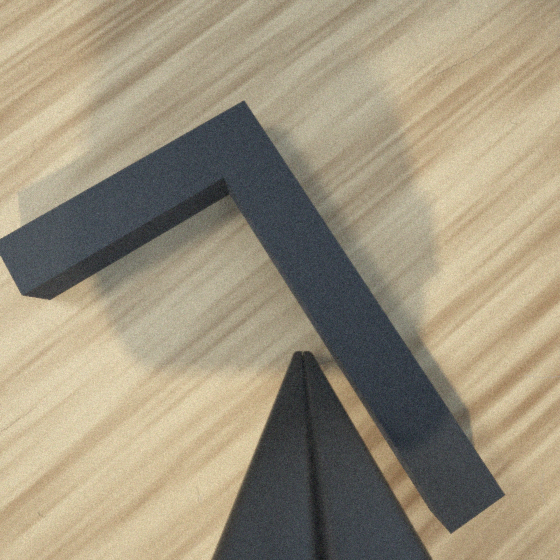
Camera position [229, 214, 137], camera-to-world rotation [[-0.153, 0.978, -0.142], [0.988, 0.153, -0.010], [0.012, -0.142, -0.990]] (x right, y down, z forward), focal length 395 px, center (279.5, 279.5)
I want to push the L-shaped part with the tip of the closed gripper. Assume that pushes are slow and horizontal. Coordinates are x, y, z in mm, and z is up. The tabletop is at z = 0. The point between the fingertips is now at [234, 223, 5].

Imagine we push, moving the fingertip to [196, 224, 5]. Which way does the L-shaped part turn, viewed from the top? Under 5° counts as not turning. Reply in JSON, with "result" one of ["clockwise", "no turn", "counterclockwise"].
{"result": "counterclockwise"}
